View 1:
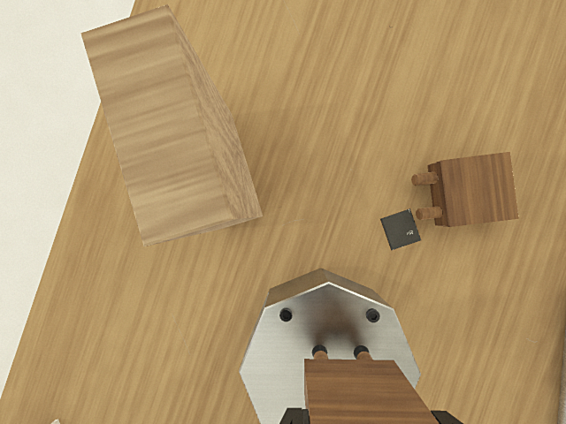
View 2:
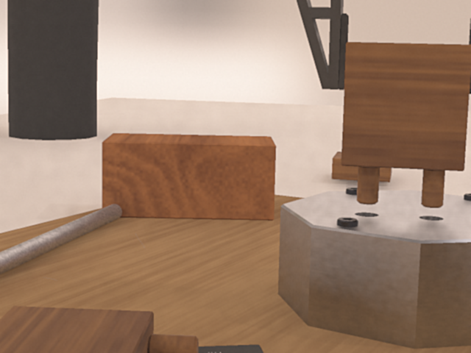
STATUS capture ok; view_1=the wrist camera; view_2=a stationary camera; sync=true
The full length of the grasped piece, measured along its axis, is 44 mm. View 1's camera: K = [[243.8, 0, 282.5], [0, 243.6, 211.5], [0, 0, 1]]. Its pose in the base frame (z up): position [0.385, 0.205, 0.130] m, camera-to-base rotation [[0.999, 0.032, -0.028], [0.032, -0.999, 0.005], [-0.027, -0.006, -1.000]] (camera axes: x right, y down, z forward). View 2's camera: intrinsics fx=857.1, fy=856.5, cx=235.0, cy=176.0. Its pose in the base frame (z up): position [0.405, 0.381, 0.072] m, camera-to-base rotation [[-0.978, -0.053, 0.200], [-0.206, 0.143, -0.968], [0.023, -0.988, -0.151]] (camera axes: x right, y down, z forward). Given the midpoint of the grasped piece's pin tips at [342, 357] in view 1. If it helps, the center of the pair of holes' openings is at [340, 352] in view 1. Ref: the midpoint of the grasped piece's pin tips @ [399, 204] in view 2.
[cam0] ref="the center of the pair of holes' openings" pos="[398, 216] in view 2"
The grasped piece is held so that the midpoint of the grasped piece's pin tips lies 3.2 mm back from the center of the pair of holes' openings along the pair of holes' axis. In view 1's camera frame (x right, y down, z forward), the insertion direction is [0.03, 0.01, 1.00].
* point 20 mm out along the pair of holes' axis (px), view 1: [352, 387]
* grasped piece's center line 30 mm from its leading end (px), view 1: [365, 420]
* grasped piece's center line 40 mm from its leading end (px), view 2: [407, 56]
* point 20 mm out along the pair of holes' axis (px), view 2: [402, 143]
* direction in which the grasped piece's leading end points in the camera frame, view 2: [-0.02, 0.99, 0.15]
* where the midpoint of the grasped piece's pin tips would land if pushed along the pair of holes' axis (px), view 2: [398, 216]
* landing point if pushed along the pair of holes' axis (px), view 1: [340, 352]
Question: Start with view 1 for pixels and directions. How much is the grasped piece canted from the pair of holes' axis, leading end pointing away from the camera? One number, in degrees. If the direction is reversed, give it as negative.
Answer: 0.0
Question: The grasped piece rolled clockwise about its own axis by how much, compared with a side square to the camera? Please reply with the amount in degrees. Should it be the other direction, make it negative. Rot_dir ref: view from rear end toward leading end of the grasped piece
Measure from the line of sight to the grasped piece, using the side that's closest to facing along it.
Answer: 19.8
